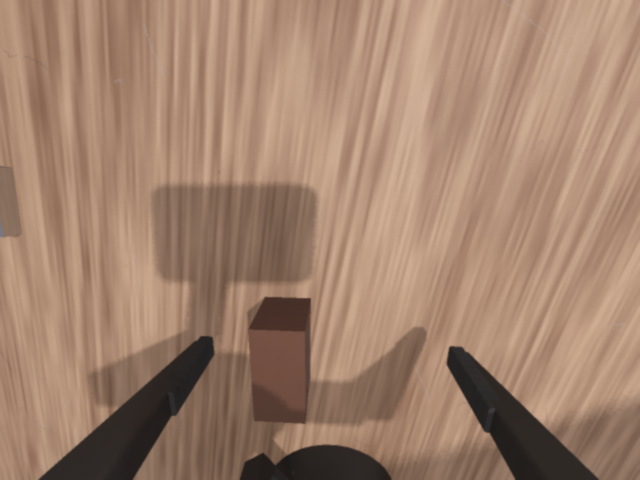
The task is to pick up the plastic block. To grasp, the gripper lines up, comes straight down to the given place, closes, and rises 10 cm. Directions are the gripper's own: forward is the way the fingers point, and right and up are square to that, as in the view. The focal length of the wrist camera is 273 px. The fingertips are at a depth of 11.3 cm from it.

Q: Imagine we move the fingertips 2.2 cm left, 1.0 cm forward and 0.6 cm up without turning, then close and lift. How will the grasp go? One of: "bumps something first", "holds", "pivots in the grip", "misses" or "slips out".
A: holds

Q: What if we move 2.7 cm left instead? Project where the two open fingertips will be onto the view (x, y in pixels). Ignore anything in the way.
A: (150, 342) and (379, 352)

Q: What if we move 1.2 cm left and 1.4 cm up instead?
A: (182, 314) and (421, 323)
